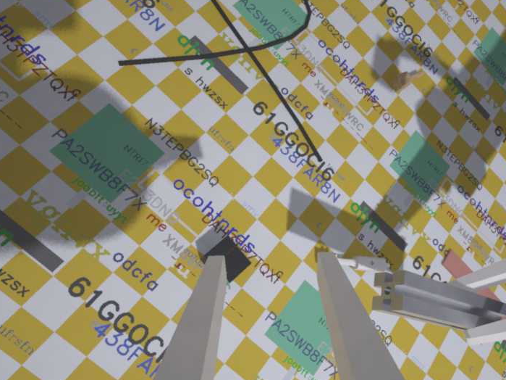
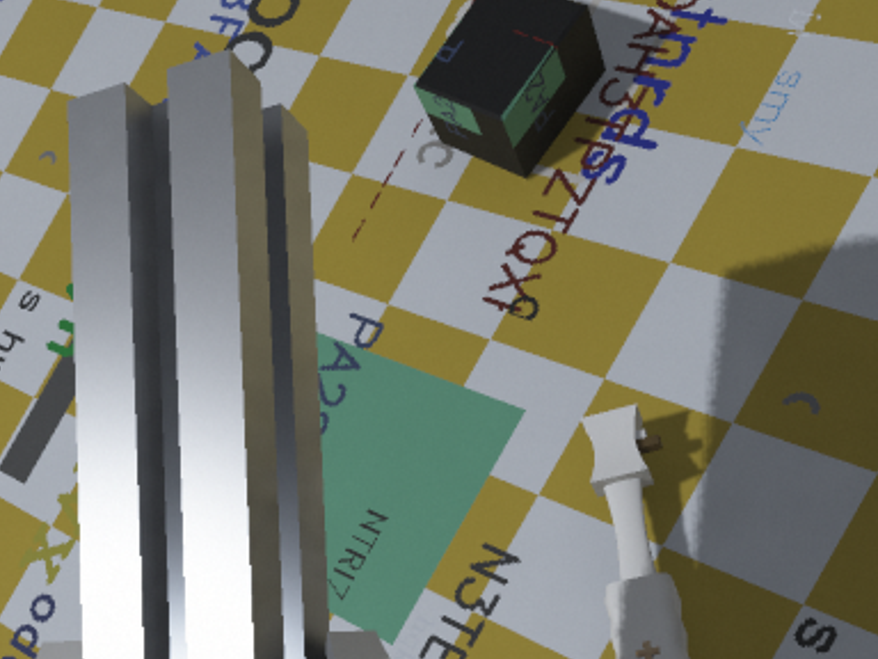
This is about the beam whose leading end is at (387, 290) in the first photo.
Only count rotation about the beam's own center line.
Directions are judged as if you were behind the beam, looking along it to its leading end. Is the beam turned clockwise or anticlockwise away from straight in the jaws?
Anticlockwise
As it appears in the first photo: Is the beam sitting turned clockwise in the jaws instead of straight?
Yes
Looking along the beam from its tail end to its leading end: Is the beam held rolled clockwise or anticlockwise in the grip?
Anticlockwise
